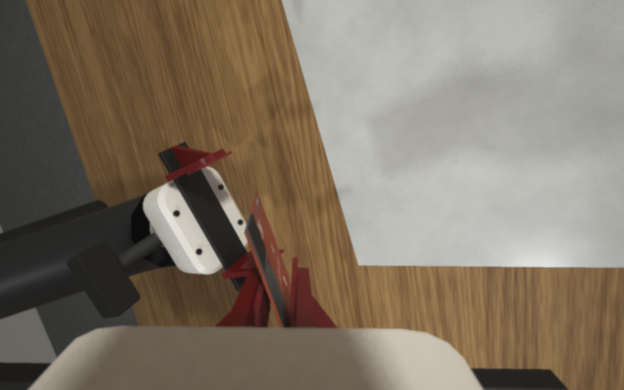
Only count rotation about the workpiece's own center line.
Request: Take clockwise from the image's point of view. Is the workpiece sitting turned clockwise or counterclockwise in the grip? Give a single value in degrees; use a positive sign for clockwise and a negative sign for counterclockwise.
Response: -20
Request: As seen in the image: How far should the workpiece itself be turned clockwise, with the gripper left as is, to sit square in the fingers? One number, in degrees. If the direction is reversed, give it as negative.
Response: +20
